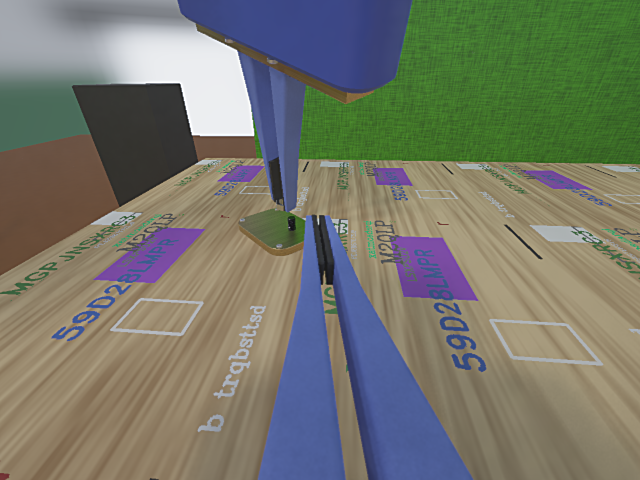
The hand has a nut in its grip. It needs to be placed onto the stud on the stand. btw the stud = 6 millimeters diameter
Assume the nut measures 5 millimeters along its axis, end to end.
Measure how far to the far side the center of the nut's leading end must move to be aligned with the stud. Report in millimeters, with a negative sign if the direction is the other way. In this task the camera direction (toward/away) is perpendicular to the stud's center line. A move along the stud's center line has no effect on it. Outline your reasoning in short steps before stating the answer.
Bottom at [282, 206], stud at [291, 217]
Gap along the axis ≈ 6.3 mm
Pushed straight on, it lands at [283, 214]
Its miss has a component of 3.6 px to the far side
Scale that way ≈ 0.57 px/mm
Offset = 3.6 / 0.57 = 6.3 mm
Answer: -6.3

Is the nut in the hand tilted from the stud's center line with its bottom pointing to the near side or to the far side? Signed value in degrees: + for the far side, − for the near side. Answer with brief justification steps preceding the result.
If it were straight, the nut would be seen about 67° from end-on
It's seen about 48° from end-on
Its top leans 67 - 48 = 19° to the near side, so its bottom points to the far side
Answer: +19

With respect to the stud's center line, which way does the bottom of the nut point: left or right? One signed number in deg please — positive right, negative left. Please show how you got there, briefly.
Bottom at [282, 206]
10 mm back along its center line: [283, 196]
If it were straight, that would be at [281, 194]
The difference has a component of 1.5 px right
At about 1.4 px/mm, that's 1.5 / 1.4 = 1.1 mm
Its top leans asin(1.1 / 10) = 6° that way, so its bottom points left
Answer: -6

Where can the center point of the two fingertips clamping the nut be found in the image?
[284, 204]

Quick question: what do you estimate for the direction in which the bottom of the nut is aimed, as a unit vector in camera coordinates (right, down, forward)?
[-0.14, 0.66, 0.74]

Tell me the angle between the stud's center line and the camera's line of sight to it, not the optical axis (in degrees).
65

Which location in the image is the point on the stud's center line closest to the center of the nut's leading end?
[290, 209]
